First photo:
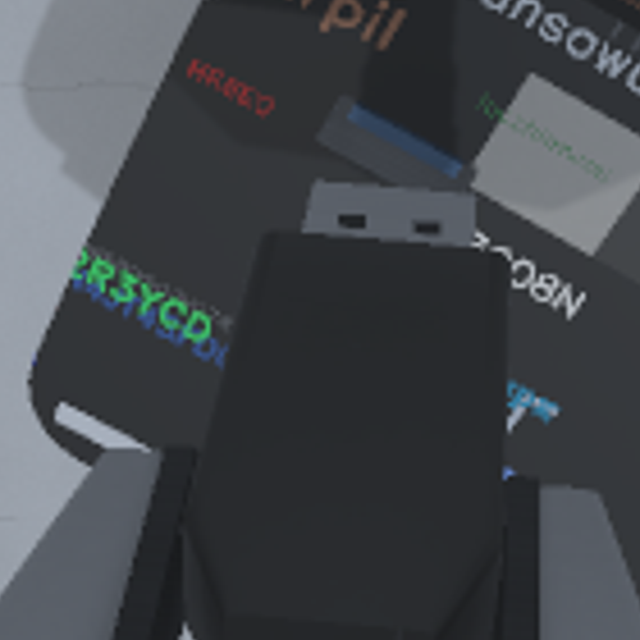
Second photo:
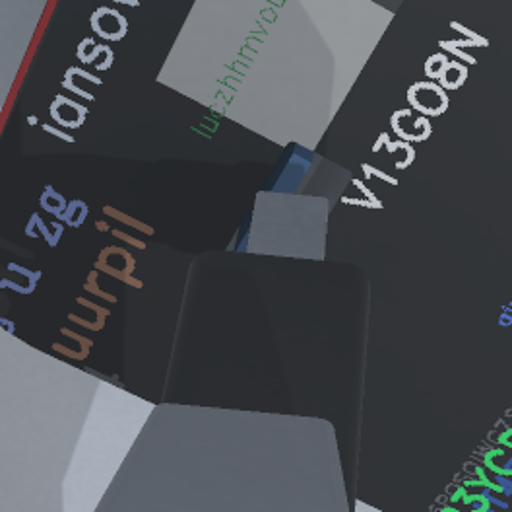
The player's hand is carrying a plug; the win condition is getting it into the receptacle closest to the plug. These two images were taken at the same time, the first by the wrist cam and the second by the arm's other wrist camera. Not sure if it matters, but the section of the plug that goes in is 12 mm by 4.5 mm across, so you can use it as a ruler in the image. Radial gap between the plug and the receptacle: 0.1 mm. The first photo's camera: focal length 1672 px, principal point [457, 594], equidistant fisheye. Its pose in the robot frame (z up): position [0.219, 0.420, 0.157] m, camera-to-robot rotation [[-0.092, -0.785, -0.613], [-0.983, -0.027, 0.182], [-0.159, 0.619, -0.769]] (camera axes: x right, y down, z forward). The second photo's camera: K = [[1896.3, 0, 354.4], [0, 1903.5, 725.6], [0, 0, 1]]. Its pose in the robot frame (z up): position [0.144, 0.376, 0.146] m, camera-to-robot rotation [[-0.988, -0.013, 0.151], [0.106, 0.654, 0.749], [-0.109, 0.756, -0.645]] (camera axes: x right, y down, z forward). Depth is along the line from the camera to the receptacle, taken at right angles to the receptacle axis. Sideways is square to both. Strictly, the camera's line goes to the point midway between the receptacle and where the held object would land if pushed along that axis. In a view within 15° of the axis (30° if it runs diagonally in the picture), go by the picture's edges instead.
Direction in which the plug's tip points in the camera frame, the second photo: [0.04, -0.68, 0.73]
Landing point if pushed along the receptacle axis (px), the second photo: [301, 211]
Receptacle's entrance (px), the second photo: [281, 224]

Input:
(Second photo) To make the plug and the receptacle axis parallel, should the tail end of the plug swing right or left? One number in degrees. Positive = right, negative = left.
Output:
-2

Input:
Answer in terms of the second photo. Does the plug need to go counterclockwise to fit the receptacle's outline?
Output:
No

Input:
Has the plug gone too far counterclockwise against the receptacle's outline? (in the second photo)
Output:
Yes
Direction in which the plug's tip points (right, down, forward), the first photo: [0.04, -0.68, 0.73]
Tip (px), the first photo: [393, 212]
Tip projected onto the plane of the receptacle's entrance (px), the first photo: [411, 172]

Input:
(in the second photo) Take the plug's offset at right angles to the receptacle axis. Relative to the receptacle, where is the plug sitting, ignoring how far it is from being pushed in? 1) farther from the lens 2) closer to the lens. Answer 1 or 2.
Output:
2

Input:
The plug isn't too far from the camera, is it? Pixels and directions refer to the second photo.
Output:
No, it isn't.
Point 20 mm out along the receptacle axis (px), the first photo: [340, 273]
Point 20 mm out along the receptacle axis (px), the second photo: [236, 421]
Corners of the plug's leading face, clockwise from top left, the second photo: [256, 188], [329, 195], [315, 363], [247, 357]
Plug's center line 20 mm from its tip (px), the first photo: [370, 366]

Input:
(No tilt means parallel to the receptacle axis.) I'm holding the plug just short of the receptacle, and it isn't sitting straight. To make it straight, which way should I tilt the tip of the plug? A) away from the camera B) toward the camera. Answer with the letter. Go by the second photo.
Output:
B

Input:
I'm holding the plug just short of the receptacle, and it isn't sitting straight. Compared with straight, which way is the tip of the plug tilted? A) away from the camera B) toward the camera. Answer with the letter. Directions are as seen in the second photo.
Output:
A
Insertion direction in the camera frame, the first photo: [0.16, -0.62, 0.77]
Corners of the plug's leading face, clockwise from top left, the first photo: [313, 179], [477, 193], [471, 245], [311, 231]
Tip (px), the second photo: [287, 279]
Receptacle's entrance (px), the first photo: [397, 154]
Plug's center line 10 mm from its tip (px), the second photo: [275, 363]
